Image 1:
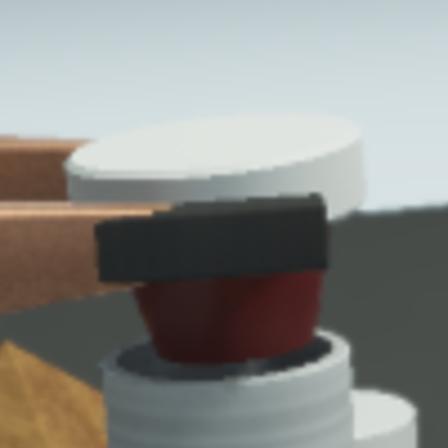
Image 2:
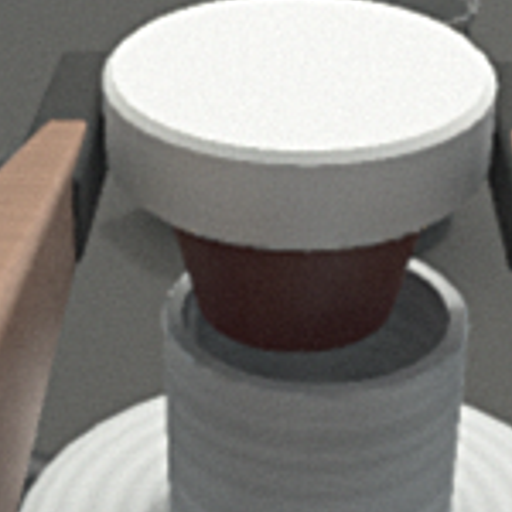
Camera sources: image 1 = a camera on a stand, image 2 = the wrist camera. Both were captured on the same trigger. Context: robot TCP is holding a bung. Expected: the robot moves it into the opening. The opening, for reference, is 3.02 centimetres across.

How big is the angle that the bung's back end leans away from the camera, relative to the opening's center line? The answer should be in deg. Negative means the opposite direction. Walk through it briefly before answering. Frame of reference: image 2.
If it were straight, the bung would be seen about 59° from end-on
It's seen about 57° from end-on
Its back end leans 59 - 57 = 2° nearer to the camera, so its bottom points further from the camera
Answer: -2

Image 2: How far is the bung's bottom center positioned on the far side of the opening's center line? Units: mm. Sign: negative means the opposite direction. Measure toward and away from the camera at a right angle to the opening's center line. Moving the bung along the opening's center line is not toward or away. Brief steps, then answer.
Image 2: bottom at (295, 296), opening at (315, 309)
Image 1: bottom at (236, 343), opening at (225, 353)
Let g be the gap along the axis, d the offset away from image 2's camera, and s the offset to the right in image 2
s ≈ -2.3 mm
In image 2 it looks 1.4 mm out along the axis: 0.86 g + 0.52 d = 1.4
In image 1 it looks 1.6 mm across the axis (right is positive): 1.0 d + 0.02 s = 1.6
Solving: g = 0.6 mm, d = 1.6 mm
Answer: 1.6

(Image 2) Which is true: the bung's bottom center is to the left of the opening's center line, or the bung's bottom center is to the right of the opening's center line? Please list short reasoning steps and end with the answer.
Bottom at (295, 296), opening at (315, 309)
Gap along the axis ≈ 0.7 mm
Pushed straight in, it lands at (295, 302)
Its miss has a component of 20.6 px to the left
Scale that way ≈ 8.88 px/mm
Offset = 20.6 / 8.88 = 2.3 mm
Answer: Left

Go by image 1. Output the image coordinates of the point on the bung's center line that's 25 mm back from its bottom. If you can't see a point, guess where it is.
(215, 168)

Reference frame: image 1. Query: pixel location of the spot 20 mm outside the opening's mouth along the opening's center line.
(215, 212)

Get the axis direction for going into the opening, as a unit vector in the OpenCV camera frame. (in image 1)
[0.05, 0.97, 0.23]

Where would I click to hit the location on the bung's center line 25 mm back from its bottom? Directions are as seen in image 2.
(299, 96)

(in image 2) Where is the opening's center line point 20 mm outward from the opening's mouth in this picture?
(320, 148)

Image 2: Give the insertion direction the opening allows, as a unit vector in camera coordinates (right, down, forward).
[-0.02, 0.92, 0.39]

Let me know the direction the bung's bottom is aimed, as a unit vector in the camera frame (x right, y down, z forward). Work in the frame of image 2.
[-0.02, 0.90, 0.43]

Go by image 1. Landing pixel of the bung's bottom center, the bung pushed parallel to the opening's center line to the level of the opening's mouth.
(236, 348)
